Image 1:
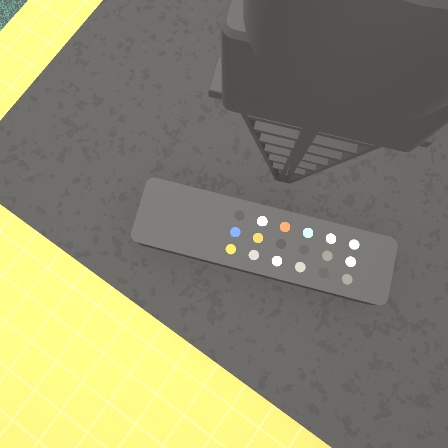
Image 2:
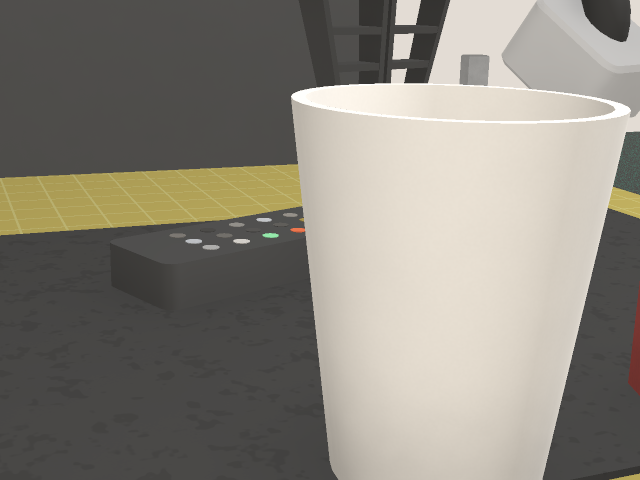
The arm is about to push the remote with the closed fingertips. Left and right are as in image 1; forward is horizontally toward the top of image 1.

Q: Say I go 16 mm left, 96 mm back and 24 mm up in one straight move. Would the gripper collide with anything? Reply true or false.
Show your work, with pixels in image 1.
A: Path of the gripper's tip: (283, 179) to (267, 317)
Height above the table: 11 mm to 35 mm
After 22 mm, a finger hits the remote at (274, 207).
Answer: true
